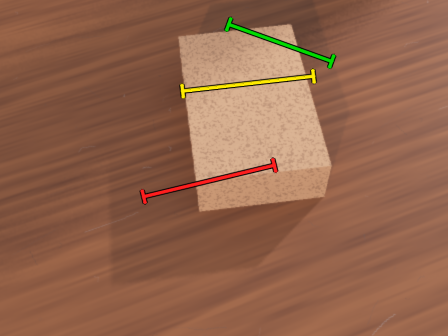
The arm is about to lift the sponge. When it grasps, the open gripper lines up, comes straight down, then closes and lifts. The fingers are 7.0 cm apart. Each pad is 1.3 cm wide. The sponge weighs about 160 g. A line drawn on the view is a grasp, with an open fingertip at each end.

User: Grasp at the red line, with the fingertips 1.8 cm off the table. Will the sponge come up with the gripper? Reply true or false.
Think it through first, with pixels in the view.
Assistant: Open fingertips: [143, 196] and [274, 165]
Way in: a finger hits the sponge at [272, 144].
Answer: false
